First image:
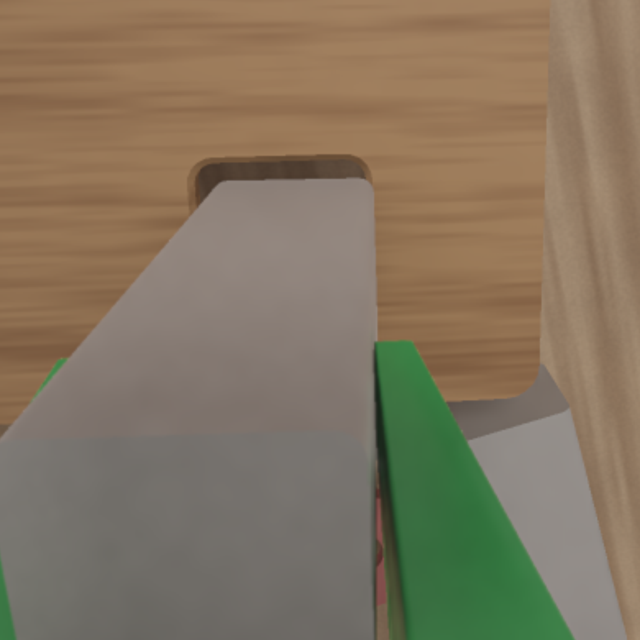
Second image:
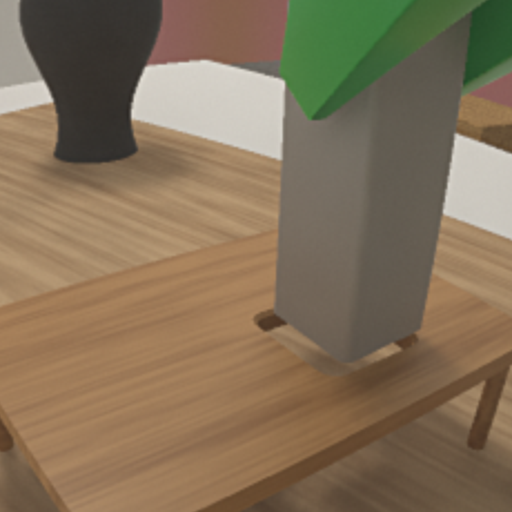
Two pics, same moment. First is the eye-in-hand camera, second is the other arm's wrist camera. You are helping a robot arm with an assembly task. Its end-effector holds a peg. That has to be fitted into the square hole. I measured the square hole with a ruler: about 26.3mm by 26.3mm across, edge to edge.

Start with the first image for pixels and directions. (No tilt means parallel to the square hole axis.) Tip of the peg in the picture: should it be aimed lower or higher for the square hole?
lower
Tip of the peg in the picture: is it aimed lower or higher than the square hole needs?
higher
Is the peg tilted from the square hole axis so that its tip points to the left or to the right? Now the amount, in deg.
3° right
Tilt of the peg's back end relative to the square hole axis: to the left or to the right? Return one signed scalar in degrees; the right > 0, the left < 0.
-3
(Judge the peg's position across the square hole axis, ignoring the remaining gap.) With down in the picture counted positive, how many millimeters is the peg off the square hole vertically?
1 mm
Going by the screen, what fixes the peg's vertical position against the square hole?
Bring it higher
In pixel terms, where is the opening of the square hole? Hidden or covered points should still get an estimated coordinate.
(284, 245)
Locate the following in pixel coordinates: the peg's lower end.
(297, 256)
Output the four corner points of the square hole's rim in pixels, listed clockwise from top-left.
(191, 164), (365, 159), (370, 321), (206, 328)
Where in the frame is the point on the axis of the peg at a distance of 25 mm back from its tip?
(279, 312)
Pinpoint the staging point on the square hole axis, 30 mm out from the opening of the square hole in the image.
(270, 304)
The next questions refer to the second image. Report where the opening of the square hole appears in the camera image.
(335, 328)
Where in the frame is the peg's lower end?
(347, 318)
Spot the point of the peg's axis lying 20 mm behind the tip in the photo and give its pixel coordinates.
(357, 236)
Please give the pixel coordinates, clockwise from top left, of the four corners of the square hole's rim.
(251, 318), (338, 288), (419, 338), (332, 377)
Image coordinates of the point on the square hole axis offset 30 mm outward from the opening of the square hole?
(352, 199)
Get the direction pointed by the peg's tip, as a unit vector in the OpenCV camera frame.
[-0.01, 0.79, 0.61]
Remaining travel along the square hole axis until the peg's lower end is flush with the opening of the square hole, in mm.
2 mm
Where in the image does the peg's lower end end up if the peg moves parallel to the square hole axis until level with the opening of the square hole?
(346, 327)
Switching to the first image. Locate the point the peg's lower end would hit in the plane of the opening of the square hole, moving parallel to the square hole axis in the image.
(298, 252)
